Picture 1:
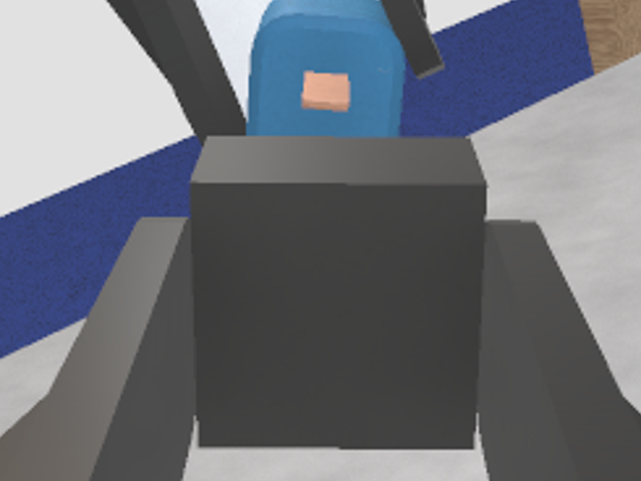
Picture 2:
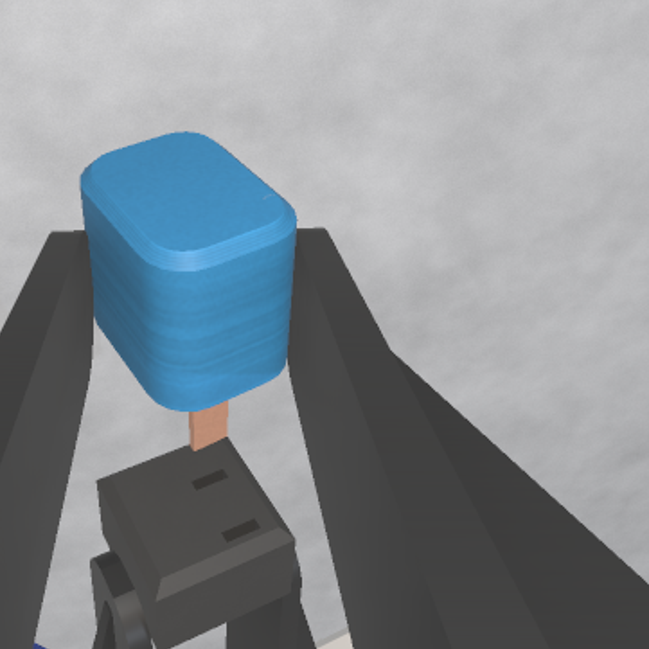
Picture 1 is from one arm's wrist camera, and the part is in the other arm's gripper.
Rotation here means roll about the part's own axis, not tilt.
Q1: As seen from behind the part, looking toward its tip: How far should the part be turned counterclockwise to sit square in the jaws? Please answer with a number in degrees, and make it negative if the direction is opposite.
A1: -29
